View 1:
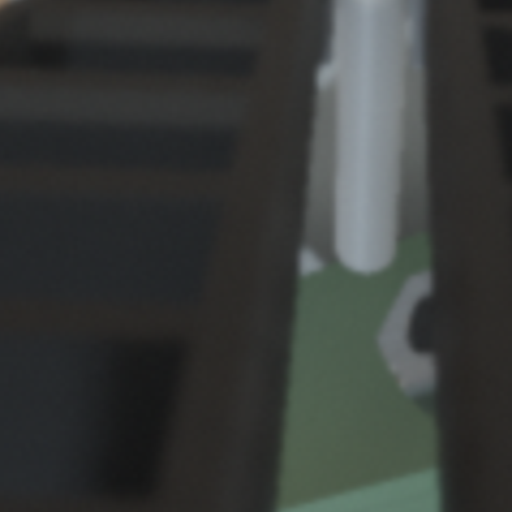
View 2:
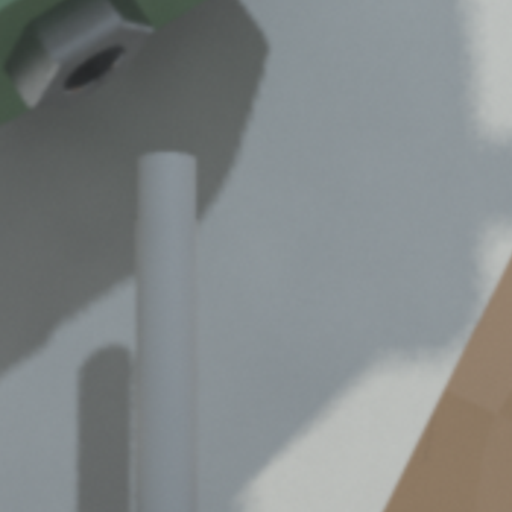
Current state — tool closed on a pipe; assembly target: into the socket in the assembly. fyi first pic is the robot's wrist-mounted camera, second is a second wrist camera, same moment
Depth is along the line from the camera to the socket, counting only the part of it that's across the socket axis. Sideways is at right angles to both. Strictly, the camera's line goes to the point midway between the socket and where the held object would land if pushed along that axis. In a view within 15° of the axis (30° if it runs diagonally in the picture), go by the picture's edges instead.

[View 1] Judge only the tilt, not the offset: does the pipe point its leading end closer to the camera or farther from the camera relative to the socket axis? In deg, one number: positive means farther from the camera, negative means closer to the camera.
23.3
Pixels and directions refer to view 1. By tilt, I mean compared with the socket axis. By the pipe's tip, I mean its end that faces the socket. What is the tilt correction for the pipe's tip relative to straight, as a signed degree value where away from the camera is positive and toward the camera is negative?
-23.3°
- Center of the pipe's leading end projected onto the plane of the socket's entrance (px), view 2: (104, 69)
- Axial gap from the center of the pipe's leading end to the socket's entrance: 12.5 mm
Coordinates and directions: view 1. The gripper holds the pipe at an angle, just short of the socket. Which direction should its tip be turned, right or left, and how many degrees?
Right, 25.1 degrees
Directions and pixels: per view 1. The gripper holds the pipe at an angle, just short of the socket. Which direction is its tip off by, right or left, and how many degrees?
Left, 25.1 degrees
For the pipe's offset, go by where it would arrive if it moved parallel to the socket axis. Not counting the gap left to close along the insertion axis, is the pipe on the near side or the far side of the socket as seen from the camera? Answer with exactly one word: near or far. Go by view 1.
far
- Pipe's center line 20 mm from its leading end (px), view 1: (369, 125)
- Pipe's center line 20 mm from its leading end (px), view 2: (166, 339)
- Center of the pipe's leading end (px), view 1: (366, 245)
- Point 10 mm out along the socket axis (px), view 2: (144, 143)
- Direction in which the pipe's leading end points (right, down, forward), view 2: [0.00, -0.99, 0.13]
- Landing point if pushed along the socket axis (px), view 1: (425, 307)
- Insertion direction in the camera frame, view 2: [-0.55, -0.83, 0.08]
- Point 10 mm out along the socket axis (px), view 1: (388, 271)
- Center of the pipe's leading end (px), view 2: (166, 160)
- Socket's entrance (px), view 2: (93, 69)
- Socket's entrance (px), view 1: (435, 320)
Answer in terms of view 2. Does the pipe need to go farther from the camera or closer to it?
Closer to the camera, by 2.3 mm.
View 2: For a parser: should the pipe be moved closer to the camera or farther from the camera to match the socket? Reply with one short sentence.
It should be moved closer to the camera.
